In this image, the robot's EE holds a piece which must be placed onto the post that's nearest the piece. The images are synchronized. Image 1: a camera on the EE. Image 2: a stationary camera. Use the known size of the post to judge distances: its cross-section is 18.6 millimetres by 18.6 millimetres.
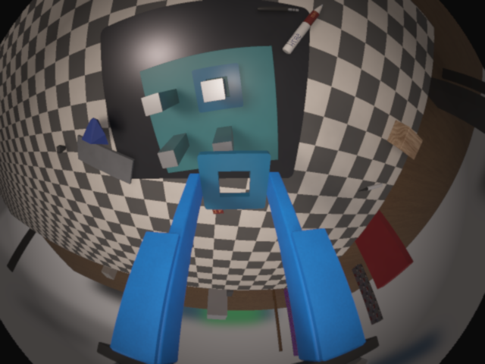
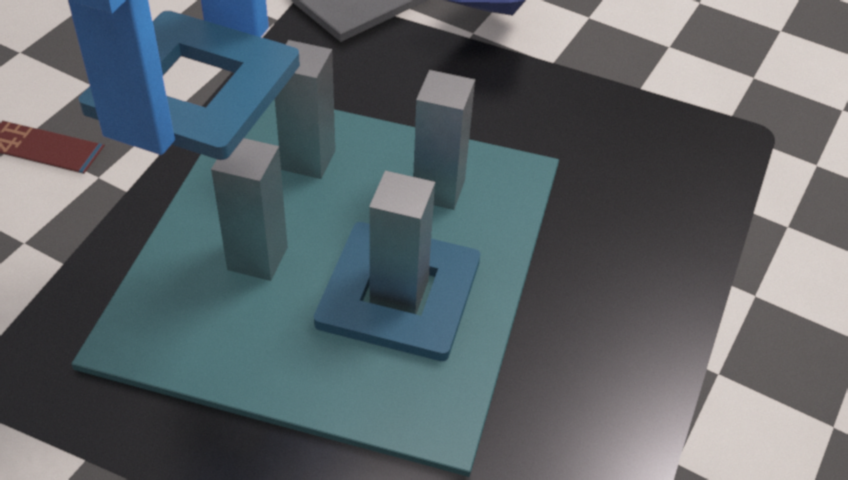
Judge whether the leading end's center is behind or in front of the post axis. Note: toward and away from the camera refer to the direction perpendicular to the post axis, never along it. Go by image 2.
in front

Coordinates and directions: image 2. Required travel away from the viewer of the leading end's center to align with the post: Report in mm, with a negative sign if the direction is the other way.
3

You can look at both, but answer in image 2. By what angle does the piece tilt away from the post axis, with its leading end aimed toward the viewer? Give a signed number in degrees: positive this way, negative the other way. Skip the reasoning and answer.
0

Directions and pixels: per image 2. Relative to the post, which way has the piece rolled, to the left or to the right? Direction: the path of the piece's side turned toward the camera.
left

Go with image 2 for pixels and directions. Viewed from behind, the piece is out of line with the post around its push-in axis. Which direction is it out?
Clockwise

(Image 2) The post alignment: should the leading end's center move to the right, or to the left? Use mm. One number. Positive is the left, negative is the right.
-14

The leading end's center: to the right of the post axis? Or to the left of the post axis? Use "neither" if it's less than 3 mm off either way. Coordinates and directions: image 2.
left
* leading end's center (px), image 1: [234, 180]
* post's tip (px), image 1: [223, 151]
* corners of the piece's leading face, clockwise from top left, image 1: [198, 151], [269, 150], [263, 204], [205, 205]
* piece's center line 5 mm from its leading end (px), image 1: [234, 184]
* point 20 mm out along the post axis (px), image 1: [222, 160]
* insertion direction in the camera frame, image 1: [-0.02, -0.56, 0.83]
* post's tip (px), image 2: [245, 157]
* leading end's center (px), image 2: [194, 88]
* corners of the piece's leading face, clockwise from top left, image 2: [166, 22], [302, 63], [225, 162], [78, 114]
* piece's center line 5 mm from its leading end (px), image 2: [192, 76]
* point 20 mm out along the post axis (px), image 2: [240, 116]
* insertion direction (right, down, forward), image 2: [-0.04, 0.66, 0.75]
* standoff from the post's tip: 37 mm
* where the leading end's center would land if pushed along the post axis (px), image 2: [207, 168]
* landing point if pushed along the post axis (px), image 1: [234, 159]
